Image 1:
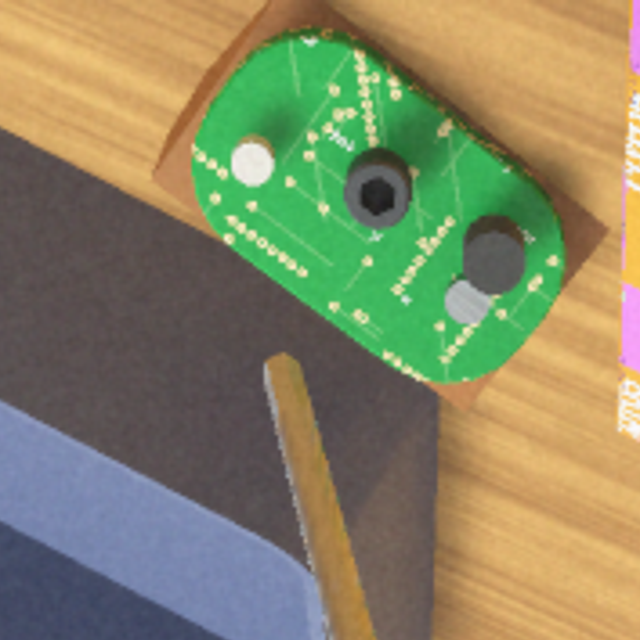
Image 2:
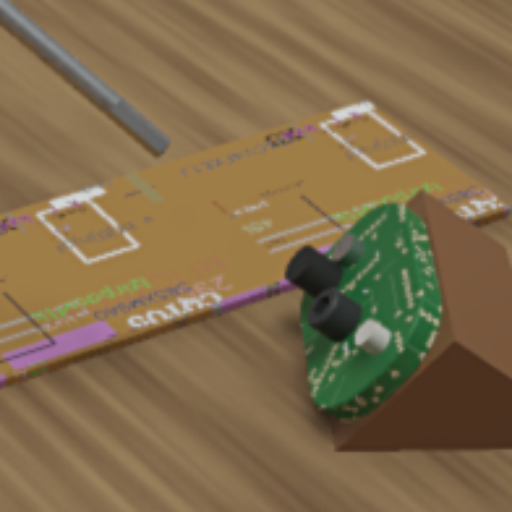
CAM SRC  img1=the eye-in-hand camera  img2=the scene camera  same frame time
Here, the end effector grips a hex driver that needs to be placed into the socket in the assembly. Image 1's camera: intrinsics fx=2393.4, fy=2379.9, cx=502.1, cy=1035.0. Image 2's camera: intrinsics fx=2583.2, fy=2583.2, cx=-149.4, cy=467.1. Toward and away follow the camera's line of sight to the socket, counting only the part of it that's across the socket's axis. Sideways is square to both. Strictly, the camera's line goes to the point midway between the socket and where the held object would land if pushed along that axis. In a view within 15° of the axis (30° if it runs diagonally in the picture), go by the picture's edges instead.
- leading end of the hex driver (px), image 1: [280, 369]
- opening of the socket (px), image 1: [377, 196]
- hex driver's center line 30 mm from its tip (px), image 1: [327, 546]
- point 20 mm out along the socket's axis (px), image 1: [371, 255]
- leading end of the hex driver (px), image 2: [164, 149]
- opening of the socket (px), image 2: [321, 306]
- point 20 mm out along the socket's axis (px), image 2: [222, 240]
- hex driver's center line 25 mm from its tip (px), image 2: [36, 40]
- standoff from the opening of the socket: 38.6 mm
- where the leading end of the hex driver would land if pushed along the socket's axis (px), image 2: [360, 281]
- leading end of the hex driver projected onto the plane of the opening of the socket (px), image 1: [303, 241]

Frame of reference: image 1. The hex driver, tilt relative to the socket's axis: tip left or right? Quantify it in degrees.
left, 12 deg

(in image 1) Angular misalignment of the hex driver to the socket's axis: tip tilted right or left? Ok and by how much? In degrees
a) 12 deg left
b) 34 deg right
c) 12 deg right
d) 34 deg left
a

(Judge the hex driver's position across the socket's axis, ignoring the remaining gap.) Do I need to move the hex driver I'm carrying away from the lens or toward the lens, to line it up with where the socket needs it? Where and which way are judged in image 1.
I need to move it toward the lens.

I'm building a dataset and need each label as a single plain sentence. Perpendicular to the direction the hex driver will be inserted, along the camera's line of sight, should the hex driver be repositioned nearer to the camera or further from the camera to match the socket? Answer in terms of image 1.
It should be repositioned nearer to the camera.

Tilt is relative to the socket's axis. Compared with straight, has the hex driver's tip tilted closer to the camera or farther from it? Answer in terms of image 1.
Closer to the camera.

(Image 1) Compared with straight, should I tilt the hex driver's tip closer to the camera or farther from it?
Farther from the camera.

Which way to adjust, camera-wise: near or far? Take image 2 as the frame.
Far.
